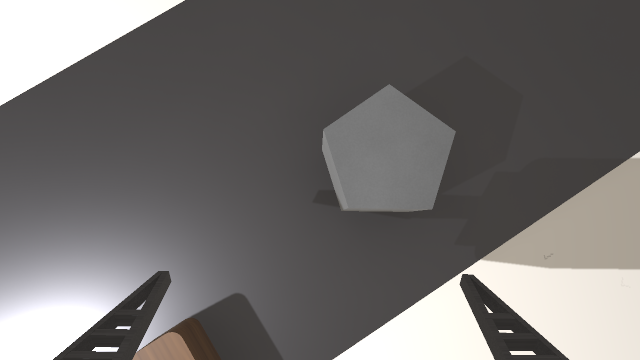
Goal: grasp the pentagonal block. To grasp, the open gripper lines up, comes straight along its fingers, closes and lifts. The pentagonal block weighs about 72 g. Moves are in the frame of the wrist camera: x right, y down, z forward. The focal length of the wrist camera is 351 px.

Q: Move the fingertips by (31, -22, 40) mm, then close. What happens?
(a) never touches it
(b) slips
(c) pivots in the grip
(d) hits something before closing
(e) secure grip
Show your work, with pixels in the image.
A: Open fingertips: (271, 206) and (491, 208)
Their height above the table: 15 mm
Way in: clear.
The fingers overlap it by 6 mm from their tips.
Width at the pads: 35 mm
Once gripped, the pads press on it about 20° from head-on.
Weight: about 72 g
Center of mass: (380, 160)
The pads can hold that.
Answer: e
